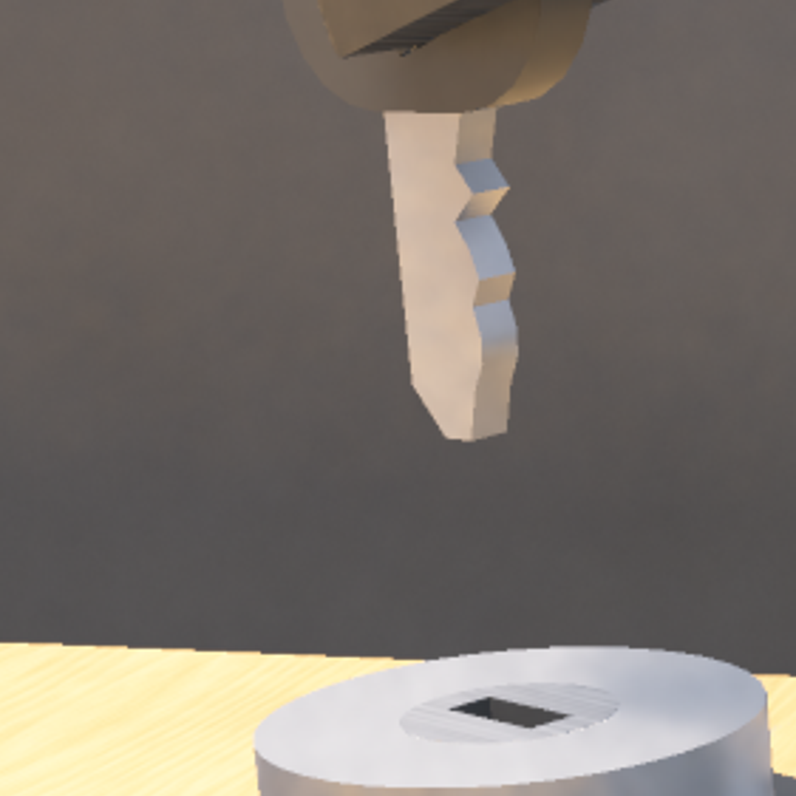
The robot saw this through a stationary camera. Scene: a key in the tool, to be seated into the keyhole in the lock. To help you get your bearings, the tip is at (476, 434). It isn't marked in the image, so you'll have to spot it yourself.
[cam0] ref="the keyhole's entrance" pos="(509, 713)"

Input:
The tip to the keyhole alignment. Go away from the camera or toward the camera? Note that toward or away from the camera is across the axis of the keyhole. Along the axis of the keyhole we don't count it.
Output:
away

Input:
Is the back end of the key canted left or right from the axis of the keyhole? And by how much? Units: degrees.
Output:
0 degrees

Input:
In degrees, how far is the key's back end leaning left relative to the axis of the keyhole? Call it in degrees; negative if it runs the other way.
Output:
0

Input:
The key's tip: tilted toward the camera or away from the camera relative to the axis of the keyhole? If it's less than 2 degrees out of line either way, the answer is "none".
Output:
none

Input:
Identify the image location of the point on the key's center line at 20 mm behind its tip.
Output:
(441, 90)

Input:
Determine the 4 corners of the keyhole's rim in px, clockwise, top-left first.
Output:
(446, 709), (489, 697), (573, 716), (530, 729)

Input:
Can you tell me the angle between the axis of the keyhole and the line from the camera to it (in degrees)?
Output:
75 degrees

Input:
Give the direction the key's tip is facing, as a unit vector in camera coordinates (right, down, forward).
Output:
[0.10, 0.96, 0.28]

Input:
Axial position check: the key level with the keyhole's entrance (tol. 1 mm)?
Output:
no

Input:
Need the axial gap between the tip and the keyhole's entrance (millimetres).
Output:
17.9 mm

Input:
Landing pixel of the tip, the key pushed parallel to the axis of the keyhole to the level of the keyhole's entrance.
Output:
(503, 727)
